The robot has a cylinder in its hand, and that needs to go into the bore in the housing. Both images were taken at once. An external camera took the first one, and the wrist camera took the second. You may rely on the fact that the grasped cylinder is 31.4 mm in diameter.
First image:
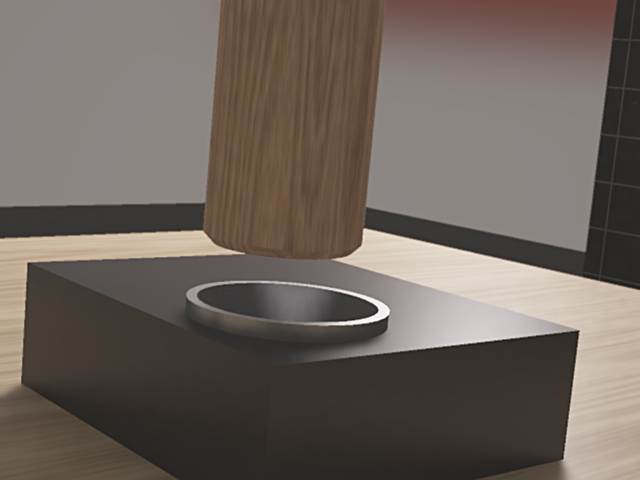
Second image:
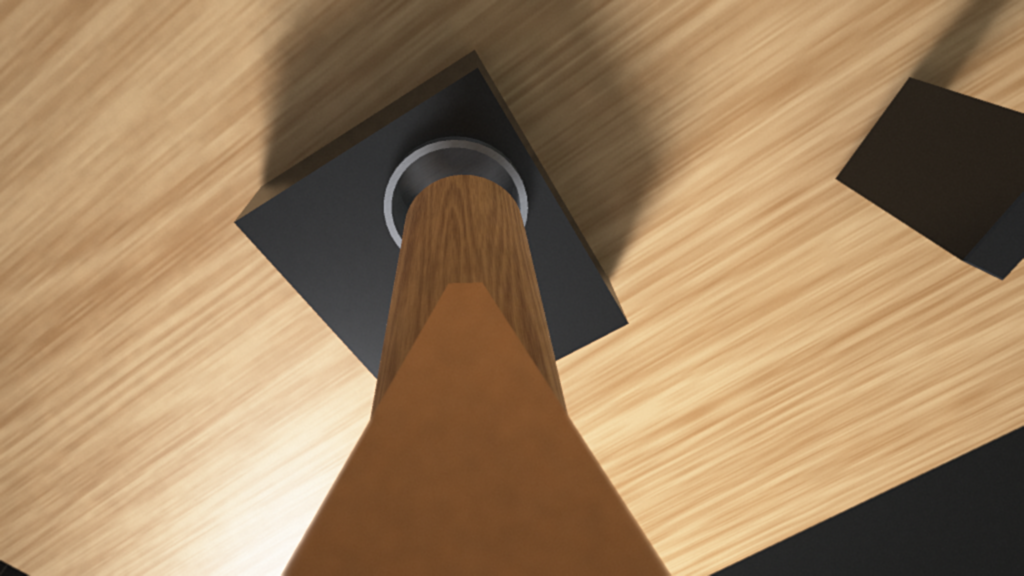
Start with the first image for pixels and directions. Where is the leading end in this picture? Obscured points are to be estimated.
(282, 246)
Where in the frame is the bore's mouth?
(288, 301)
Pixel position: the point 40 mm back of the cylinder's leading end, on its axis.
(300, 41)
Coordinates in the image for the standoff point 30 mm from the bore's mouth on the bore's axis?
(301, 150)
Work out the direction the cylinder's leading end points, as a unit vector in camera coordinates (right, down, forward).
[-0.09, 0.98, 0.15]
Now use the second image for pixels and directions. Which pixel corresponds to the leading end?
(464, 228)
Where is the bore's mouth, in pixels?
(456, 210)
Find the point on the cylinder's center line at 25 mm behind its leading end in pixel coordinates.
(465, 272)
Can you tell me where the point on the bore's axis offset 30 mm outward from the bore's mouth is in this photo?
(456, 258)
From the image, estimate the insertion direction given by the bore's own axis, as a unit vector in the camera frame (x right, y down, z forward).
[-0.08, -0.49, 0.87]
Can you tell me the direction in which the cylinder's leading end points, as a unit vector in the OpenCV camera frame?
[-0.08, -0.49, 0.87]
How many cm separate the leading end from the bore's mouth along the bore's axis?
1.1 cm
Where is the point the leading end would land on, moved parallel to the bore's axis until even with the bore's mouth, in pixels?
(463, 213)
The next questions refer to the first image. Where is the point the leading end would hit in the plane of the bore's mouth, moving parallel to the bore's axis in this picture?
(277, 299)
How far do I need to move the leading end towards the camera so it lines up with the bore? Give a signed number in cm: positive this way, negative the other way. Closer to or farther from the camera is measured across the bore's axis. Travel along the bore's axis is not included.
0.1
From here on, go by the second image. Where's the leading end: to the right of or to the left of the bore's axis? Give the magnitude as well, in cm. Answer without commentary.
Right, 0.2 cm
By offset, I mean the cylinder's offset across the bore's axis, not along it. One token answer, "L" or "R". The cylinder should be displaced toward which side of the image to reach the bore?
L
